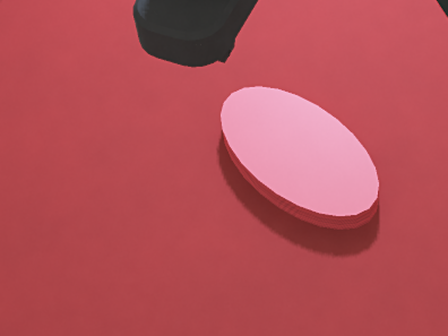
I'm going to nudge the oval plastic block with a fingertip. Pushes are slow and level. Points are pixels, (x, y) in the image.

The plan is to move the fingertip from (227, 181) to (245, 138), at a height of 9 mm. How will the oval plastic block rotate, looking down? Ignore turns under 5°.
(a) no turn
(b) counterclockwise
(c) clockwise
c
